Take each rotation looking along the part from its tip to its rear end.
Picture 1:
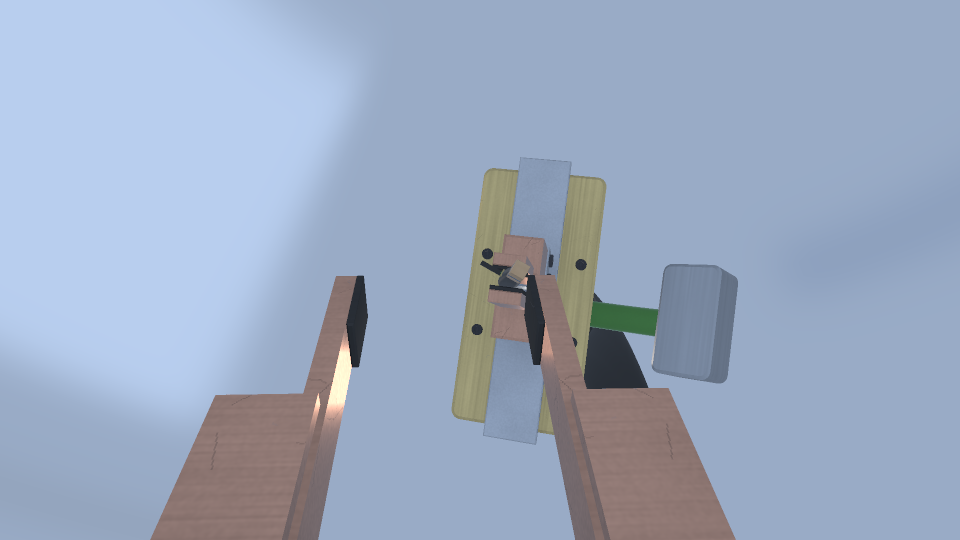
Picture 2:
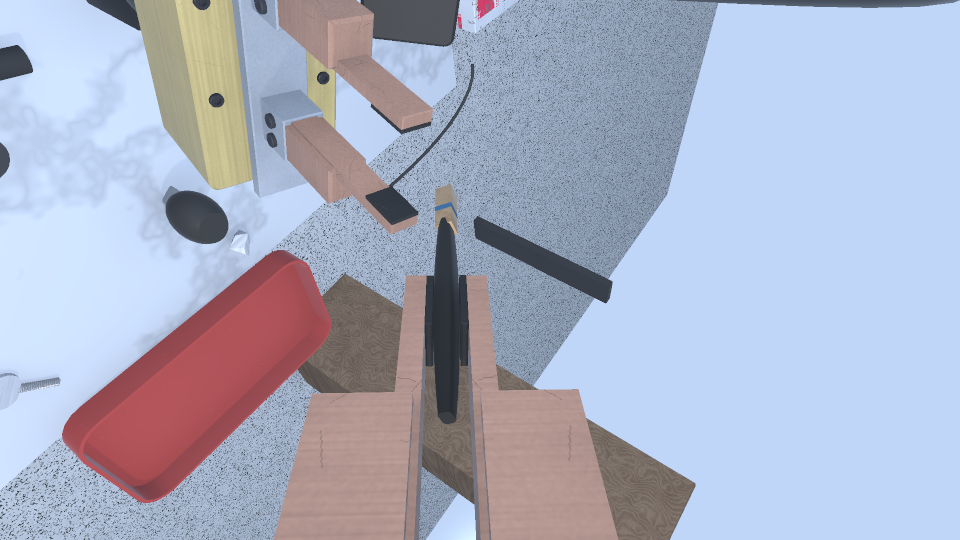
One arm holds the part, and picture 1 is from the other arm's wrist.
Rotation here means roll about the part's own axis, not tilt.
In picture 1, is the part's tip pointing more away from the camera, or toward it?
toward
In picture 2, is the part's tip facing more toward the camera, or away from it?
away
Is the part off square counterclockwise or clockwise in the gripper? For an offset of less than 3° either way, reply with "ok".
clockwise
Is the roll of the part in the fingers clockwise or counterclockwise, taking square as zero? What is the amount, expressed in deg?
22° clockwise
